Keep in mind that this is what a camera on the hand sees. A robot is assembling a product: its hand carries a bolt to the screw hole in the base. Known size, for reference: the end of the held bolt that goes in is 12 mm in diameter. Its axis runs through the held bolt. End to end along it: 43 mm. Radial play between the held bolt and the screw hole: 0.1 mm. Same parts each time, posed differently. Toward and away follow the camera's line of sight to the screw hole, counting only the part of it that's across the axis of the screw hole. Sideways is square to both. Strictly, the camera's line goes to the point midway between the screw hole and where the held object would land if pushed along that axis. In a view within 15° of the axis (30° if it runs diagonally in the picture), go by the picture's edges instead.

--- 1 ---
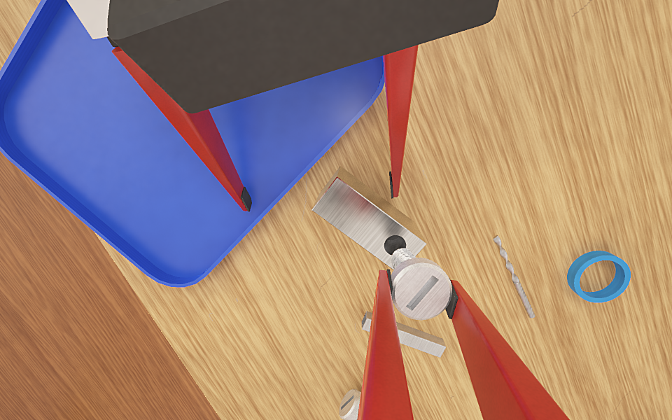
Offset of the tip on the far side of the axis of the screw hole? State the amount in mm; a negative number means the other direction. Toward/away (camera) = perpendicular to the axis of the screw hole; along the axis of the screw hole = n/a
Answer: -0.4
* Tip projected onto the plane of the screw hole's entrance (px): (397, 244)

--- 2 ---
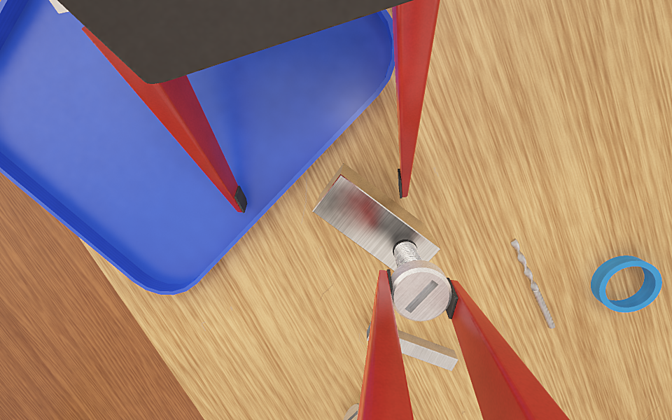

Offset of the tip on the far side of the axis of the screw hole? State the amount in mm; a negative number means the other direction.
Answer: -0.1
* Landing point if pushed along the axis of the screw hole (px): (405, 250)

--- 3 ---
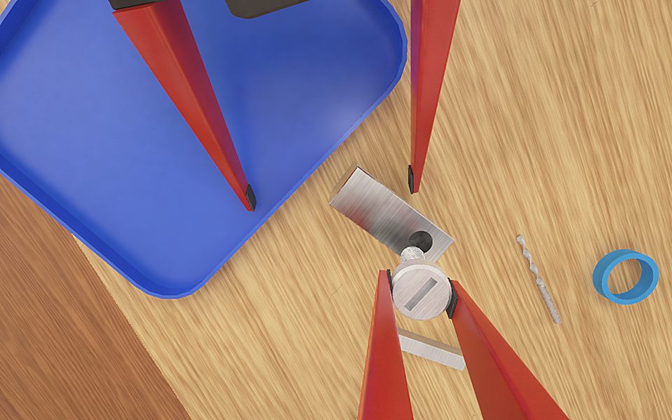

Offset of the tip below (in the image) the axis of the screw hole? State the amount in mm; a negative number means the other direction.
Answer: 6.2
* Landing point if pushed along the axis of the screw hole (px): (410, 253)

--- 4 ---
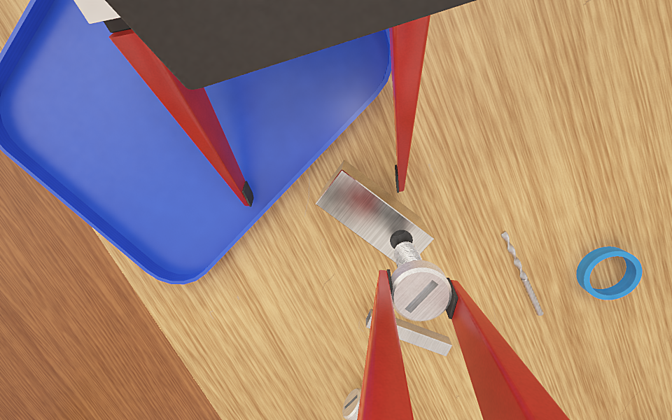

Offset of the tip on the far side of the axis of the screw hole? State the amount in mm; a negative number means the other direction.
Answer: 0.0
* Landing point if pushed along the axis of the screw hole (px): (401, 240)

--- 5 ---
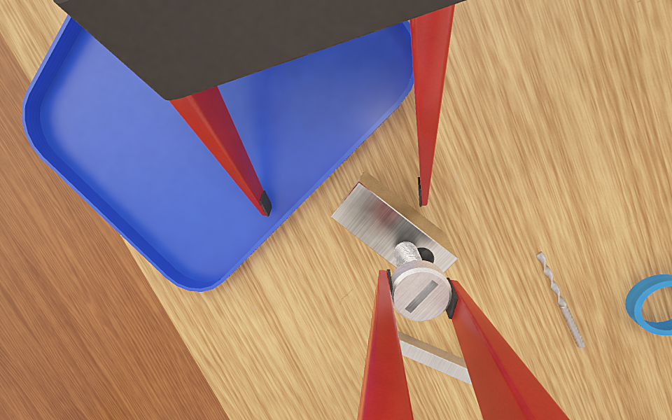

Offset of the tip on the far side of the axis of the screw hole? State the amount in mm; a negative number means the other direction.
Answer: -5.8
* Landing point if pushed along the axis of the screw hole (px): (405, 249)

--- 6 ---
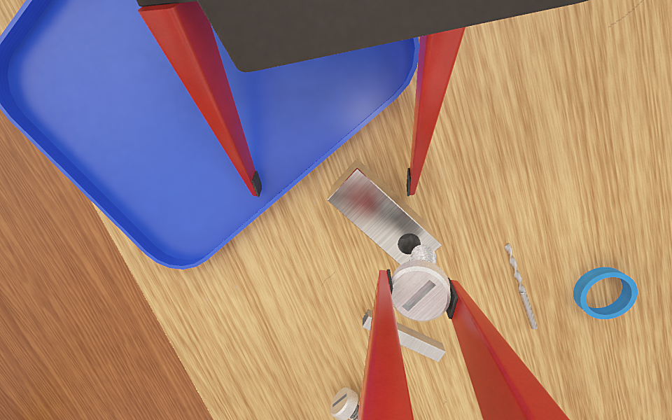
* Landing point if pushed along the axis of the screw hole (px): (417, 242)

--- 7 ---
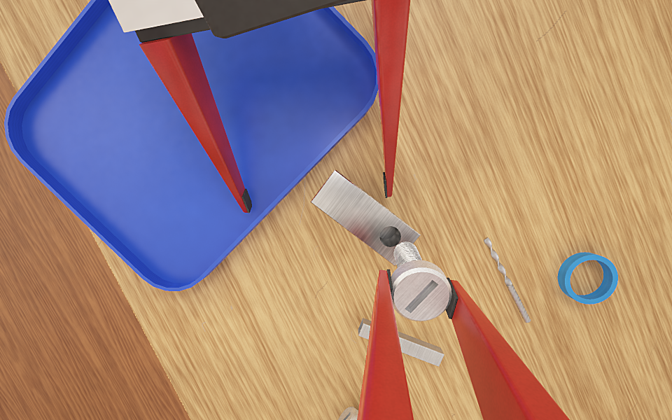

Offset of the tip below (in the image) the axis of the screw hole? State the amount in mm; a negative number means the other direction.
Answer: 2.5
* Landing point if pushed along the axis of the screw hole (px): (397, 241)
